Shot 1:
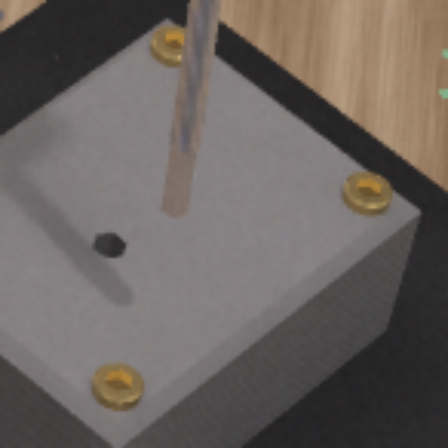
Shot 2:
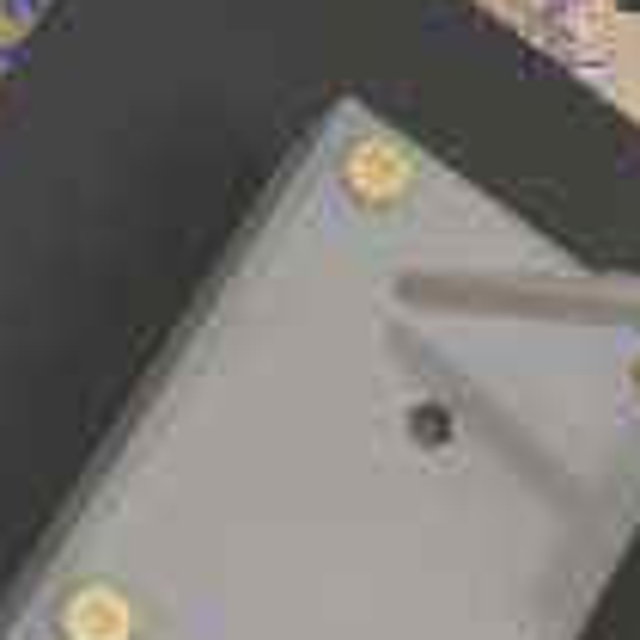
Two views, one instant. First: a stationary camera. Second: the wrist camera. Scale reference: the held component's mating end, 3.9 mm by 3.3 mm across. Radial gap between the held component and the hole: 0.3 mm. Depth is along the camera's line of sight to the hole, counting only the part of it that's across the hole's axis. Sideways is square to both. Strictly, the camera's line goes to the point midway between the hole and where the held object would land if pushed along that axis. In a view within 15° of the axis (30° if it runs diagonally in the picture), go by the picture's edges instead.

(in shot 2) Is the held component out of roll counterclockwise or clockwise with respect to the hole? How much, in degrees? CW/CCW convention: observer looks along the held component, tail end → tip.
Hard to tell from this view: probably between 17° clockwise and 12° counterclockwise. A closer look or another angle would help.
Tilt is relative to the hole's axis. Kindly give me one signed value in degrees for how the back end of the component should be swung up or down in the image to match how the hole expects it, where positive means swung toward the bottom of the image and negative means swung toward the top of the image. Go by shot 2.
-12°
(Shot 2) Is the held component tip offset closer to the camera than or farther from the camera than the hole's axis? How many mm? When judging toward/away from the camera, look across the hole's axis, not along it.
Closer, 1.4 mm
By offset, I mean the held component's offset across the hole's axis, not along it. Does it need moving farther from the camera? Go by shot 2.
Yes.
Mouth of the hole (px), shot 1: [109, 244]
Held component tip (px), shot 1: [175, 210]
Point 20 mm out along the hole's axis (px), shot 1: [135, 138]
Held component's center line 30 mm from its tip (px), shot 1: [204, 8]
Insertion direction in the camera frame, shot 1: [-0.16, 0.76, 0.64]
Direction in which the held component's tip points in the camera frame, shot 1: [-0.11, 0.88, 0.47]
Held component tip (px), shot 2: [413, 287]
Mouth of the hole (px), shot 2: [430, 426]
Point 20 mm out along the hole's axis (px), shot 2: [496, 395]
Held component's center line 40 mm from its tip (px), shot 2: [607, 300]
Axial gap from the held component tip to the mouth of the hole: 18.9 mm
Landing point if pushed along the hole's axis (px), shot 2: [356, 324]
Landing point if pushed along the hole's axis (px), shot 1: [150, 310]
